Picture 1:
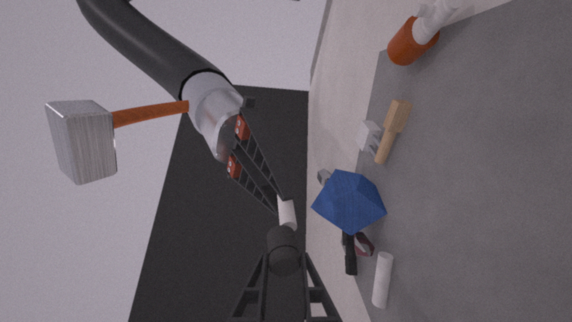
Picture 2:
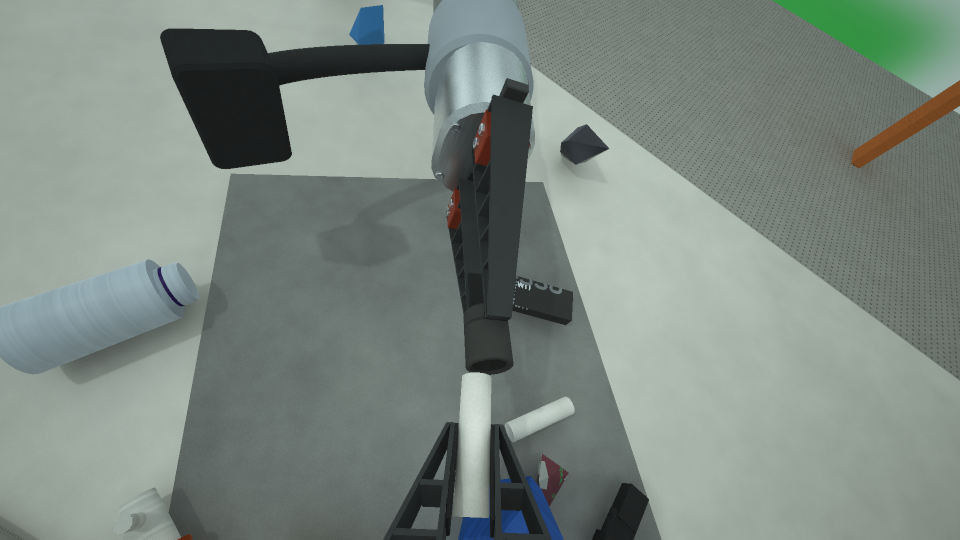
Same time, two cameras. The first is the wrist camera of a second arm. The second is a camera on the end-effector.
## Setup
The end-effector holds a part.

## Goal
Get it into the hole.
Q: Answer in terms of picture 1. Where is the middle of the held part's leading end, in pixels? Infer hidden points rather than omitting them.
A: [288, 227]
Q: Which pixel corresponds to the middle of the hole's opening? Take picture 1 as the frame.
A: [280, 235]
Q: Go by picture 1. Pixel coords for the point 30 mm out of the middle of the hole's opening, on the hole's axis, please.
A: [276, 205]
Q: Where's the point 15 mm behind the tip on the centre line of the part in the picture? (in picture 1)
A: [286, 210]
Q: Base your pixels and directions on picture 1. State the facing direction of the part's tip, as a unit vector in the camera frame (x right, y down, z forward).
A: [0.09, 0.55, -0.83]
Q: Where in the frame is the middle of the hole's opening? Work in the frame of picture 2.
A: [489, 367]
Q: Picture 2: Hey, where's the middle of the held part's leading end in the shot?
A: [476, 377]
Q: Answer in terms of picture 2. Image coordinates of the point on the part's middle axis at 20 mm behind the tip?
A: [474, 433]
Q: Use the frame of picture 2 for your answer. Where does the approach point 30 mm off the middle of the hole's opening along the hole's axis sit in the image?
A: [497, 454]
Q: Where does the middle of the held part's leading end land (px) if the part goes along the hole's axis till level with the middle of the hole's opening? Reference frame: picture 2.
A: [476, 371]
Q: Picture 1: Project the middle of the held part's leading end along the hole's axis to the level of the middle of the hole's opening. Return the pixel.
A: [289, 230]
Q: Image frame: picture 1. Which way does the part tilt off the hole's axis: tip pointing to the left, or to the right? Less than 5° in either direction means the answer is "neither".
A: neither
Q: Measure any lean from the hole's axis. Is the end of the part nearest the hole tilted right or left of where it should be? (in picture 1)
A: left
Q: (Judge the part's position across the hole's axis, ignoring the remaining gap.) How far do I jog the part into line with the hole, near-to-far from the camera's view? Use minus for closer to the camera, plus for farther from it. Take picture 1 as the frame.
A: +3 mm
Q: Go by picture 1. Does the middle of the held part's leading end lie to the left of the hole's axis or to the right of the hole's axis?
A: right
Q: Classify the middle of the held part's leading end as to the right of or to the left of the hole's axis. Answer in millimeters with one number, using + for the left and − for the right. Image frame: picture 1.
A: -6
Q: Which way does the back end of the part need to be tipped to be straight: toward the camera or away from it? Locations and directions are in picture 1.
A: The back end needs to be tipped away from the camera.
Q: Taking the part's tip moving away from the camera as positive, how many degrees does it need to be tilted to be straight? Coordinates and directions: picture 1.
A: -5°
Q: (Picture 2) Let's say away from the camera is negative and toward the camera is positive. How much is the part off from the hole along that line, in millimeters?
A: -4 mm
